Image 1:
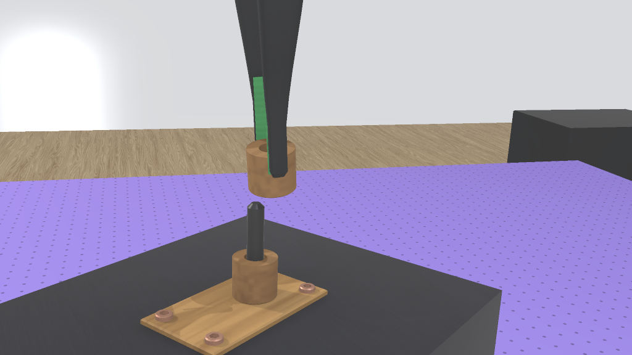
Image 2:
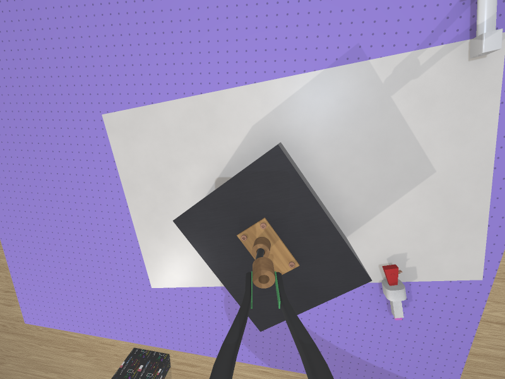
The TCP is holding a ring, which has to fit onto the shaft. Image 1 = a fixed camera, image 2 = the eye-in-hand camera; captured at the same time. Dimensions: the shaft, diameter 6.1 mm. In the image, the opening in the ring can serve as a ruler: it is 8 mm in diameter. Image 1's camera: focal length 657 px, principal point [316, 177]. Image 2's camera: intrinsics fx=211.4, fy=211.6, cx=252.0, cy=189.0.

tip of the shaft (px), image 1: [255, 202]
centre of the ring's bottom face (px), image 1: [272, 187]
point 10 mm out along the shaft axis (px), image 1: [256, 175]
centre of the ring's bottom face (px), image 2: [262, 265]
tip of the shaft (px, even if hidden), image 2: [257, 265]
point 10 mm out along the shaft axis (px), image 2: [256, 272]
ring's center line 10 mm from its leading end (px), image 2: [263, 274]
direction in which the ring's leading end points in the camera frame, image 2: [0.00, -0.33, 0.94]
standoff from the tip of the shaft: 6.9 mm
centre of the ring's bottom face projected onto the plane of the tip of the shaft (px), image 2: [263, 260]
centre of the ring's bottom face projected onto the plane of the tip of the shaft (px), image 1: [272, 206]

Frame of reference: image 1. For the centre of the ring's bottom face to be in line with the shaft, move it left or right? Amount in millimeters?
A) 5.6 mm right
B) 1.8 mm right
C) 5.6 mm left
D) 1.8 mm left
C

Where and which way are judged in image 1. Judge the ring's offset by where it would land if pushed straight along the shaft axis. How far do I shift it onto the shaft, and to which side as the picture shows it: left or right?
5.6 mm to the left

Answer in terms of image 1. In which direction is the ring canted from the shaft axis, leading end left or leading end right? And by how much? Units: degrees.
3° right

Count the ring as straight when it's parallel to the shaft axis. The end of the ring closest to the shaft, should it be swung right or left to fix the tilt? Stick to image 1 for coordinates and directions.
It should be swung left.

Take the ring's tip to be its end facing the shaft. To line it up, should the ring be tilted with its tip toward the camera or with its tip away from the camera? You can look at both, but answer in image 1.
Tilt it 10° with its tip toward the camera.

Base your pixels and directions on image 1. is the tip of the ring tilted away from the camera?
yes

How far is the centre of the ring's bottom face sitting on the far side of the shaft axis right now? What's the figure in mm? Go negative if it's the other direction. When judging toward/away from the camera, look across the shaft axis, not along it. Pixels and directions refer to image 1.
-3.8

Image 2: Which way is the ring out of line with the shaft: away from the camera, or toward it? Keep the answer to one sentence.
It is out of line toward the camera.

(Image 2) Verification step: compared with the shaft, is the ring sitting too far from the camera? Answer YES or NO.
NO

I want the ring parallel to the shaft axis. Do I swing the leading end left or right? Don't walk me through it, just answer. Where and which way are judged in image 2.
right

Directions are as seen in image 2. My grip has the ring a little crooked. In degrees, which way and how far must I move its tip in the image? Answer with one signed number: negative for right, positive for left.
-10°
